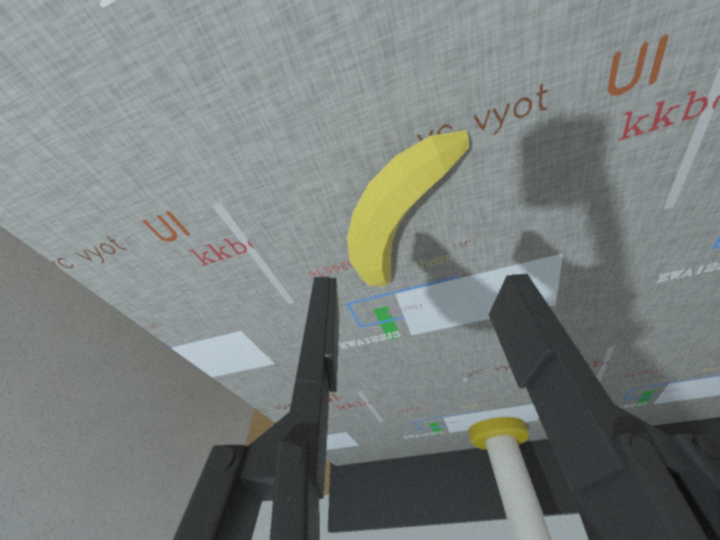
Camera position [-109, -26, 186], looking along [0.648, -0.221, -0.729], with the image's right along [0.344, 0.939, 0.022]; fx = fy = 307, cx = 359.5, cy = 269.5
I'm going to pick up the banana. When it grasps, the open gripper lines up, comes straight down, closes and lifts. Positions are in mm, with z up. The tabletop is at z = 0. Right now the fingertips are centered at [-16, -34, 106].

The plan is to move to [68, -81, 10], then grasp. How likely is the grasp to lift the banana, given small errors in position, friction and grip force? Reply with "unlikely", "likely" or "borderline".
borderline
